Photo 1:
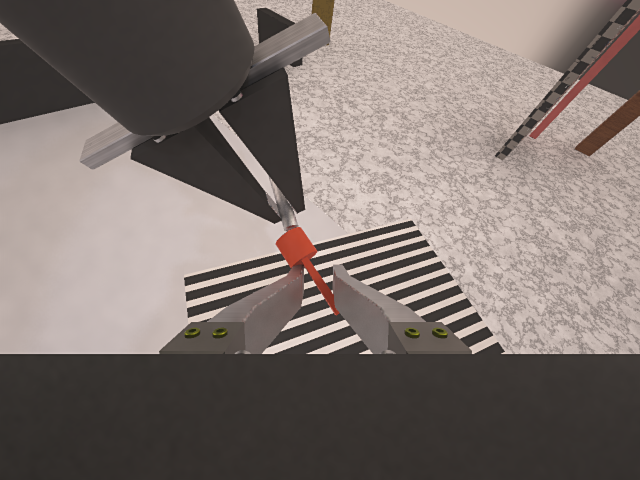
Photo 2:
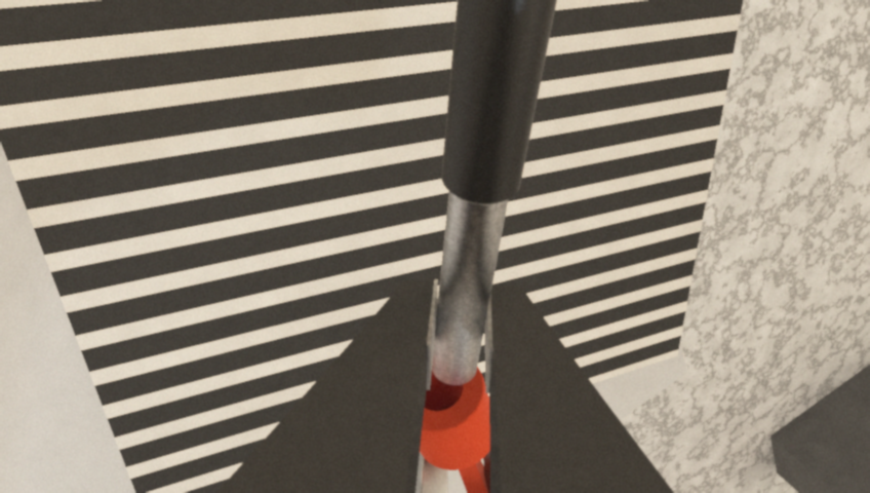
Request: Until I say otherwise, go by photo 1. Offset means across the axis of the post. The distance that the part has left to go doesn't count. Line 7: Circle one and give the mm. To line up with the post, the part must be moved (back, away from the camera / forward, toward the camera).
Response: Back, away from the camera, 1.9 mm
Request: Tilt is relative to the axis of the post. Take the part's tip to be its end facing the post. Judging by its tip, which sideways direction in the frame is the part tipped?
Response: Left
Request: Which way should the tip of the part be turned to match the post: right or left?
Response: Right
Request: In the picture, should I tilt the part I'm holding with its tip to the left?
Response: No
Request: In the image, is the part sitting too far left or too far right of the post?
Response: Left
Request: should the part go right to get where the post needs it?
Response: yes
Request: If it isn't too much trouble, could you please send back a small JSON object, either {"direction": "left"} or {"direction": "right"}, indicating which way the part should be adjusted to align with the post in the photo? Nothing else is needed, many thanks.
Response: {"direction": "right"}
